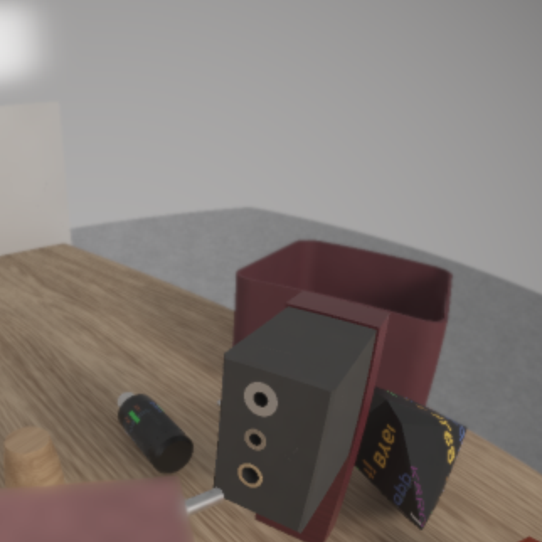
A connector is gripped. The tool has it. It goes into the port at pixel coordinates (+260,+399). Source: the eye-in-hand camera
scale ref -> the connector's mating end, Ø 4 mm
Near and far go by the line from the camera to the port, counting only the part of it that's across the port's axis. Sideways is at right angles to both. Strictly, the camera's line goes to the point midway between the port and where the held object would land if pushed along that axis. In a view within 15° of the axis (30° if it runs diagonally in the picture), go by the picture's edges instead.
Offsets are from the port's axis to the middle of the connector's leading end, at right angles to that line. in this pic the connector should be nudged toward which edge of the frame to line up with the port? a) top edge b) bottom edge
a

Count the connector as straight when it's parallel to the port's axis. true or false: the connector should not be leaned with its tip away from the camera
false

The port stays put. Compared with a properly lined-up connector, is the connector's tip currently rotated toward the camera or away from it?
The tip is rotated 7° toward the camera.

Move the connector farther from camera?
No

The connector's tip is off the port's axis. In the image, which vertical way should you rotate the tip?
Up
